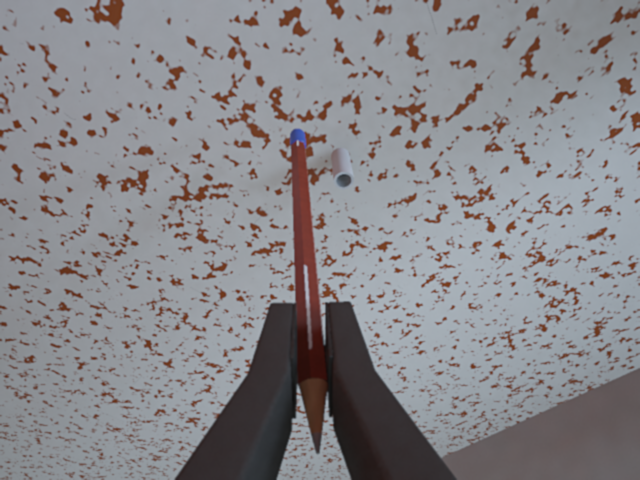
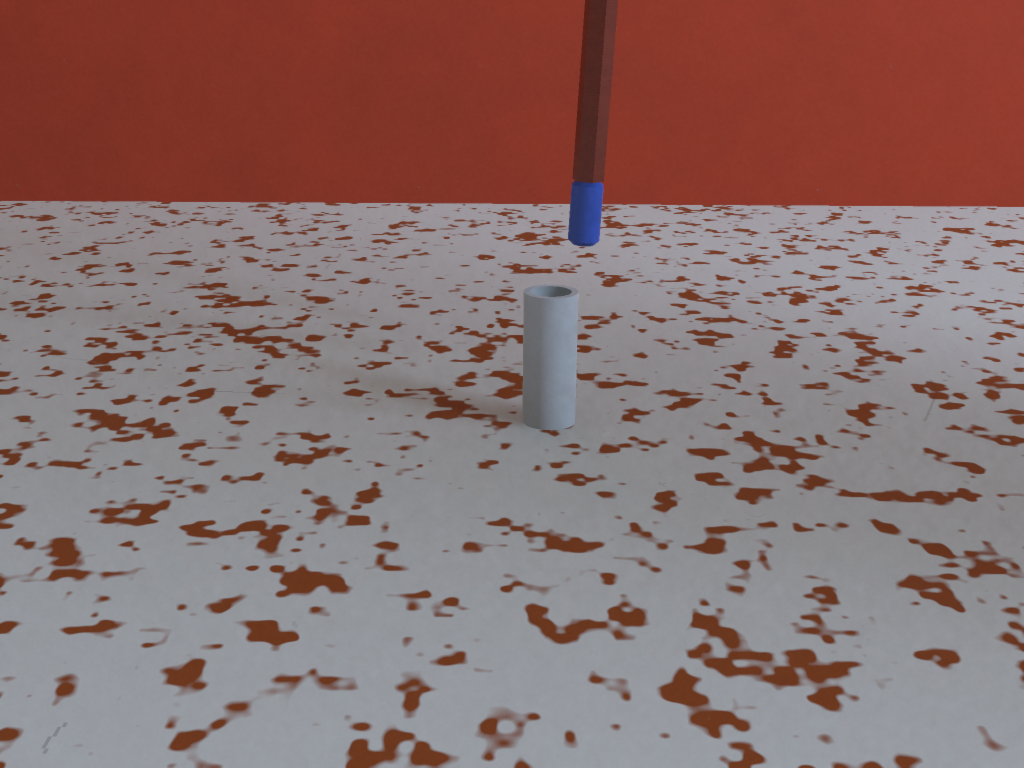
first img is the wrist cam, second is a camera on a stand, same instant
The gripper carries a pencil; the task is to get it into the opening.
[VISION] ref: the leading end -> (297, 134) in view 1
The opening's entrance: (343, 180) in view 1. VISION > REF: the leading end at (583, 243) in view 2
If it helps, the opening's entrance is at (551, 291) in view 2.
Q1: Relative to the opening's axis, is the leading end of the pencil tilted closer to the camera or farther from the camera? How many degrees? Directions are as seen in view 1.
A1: Farther, 1°
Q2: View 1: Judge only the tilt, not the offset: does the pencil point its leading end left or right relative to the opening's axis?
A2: Left
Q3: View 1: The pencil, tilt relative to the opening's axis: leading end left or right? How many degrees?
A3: Left, 2°
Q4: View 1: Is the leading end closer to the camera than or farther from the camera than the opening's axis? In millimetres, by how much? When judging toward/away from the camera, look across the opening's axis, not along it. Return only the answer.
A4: Closer, 29 mm
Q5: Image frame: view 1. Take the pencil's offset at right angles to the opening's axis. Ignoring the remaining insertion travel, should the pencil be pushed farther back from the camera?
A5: Yes.
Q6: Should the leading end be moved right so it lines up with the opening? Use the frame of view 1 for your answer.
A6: Yes
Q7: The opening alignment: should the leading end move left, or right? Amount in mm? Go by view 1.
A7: Right, 22 mm
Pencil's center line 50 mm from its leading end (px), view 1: (300, 187)
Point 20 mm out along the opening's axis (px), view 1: (347, 201)
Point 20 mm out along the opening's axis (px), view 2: (552, 191)
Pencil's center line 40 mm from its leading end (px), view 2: (596, 62)
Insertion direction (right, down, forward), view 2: [-0.01, 0.94, 0.33]
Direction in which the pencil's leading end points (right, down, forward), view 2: [-0.05, 0.94, 0.34]
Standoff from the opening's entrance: 2 mm
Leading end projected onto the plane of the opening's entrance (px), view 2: (583, 251)
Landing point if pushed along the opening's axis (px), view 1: (297, 132)
